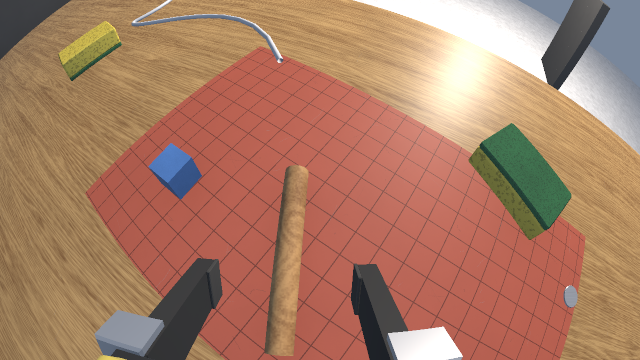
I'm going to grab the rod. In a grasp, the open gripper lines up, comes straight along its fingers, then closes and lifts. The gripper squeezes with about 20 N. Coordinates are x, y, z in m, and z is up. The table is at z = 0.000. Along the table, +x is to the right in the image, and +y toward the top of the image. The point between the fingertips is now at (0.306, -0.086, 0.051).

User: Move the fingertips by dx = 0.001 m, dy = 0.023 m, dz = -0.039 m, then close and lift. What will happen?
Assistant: It's held firmly, and lifts cleanly.

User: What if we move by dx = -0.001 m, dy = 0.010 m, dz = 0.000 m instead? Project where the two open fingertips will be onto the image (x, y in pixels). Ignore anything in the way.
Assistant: (220, 258) and (348, 263)

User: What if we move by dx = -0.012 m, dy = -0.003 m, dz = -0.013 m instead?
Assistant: (206, 284) and (326, 291)

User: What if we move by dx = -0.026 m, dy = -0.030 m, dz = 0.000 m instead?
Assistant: (169, 326) and (299, 340)
